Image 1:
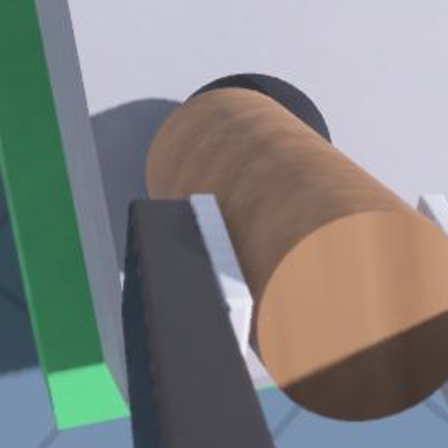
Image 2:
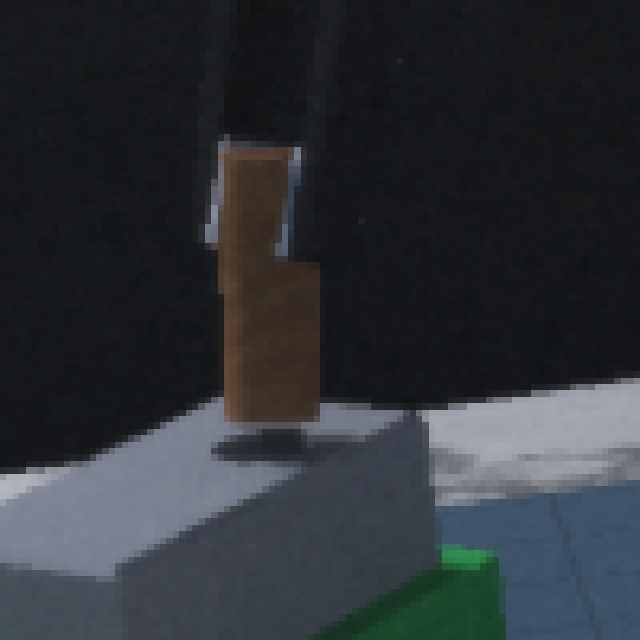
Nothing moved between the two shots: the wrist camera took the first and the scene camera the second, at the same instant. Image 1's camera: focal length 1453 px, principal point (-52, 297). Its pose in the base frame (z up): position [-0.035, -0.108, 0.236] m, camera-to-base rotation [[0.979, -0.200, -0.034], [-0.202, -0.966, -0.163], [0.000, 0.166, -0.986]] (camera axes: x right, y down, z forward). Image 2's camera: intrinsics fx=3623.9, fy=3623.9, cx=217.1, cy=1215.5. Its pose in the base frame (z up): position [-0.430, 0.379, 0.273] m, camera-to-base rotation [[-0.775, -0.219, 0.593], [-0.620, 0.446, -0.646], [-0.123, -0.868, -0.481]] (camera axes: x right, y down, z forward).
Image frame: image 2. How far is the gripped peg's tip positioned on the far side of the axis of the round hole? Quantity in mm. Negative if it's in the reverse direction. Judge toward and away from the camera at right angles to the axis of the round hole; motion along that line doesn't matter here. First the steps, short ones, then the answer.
Image 2: leading end at (273, 419), round hole at (263, 445)
Image 1: leading end at (225, 167), round hole at (246, 160)
Let g be the gap along the axis, d the offset away from image 2's camera, and s the offset to the right in image 2
s ≈ 2.3 mm
In image 2 it looks 4.5 mm out along the axis: 0.96 g + 0.29 d = 4.5
In image 1 it looks -1.8 mm out along the axis: 0.21 g + 0.93 d - 0.31 s = -1.8
Solving: g = 5.4 mm, d = -2.4 mm
So: -2.4
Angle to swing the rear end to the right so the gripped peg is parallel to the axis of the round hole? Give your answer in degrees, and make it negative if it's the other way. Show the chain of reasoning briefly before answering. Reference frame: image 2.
Leading end at (273, 419)
30 mm back along its center line: (270, 252)
If it were straight, that would be at (254, 258)
The difference has a component of 16.6 px to the right
At about 5.51 px/mm, that's 16.6 / 5.51 = 3.0 mm
Its rear end leans asin(3.0 / 30) = 6° that way, so its leading end points to the left
So: -6
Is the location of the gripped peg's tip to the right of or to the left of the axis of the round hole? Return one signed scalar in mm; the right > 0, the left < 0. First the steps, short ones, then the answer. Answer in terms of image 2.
Leading end at (273, 419), round hole at (263, 445)
Gap along the axis ≈ 5.4 mm
Pushed straight in, it lands at (276, 447)
Its miss has a component of 12.6 px to the right
Scale that way ≈ 5.37 px/mm
Offset = 12.6 / 5.37 = 2.3 mm
So: 2.3
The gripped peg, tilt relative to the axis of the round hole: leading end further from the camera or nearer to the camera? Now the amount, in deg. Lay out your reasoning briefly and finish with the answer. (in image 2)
If it were straight, the gripped peg would be seen about 73° from end-on
It's seen about 82° from end-on
Its rear end leans 82 - 73 = 9° further from the camera, so its leading end points nearer to the camera
So: 9° nearer
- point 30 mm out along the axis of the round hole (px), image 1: (311, 184)
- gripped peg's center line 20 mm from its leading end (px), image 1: (274, 219)
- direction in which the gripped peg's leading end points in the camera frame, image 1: [-0.06, -0.34, 0.94]
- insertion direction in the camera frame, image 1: [0.00, -0.17, 0.99]
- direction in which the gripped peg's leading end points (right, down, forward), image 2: [0.02, 0.94, 0.34]
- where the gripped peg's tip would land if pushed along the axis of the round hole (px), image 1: (216, 164)
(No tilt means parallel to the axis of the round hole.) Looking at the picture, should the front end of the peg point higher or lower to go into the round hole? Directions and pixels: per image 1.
lower
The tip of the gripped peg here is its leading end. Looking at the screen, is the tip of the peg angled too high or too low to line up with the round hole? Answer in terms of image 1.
Too high
